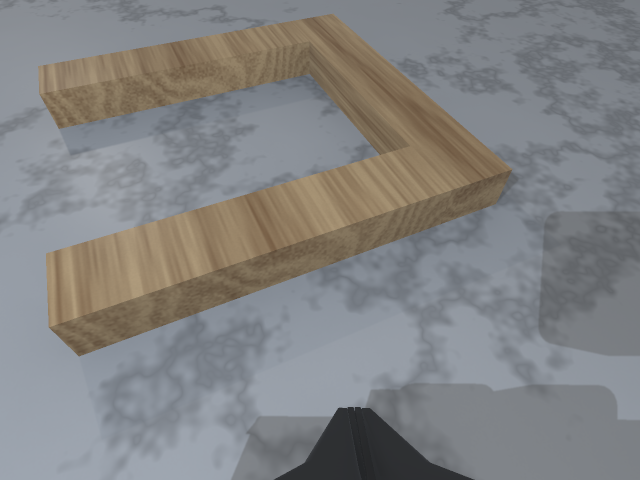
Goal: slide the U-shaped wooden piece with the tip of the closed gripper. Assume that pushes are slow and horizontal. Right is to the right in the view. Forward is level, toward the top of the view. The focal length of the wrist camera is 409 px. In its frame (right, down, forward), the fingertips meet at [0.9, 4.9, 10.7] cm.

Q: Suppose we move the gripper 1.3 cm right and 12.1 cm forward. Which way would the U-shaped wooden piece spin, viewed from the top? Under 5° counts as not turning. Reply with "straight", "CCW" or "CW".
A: CCW

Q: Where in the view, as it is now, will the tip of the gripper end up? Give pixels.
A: [367, 143]

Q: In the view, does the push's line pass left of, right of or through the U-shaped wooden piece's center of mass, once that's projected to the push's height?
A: Right of it
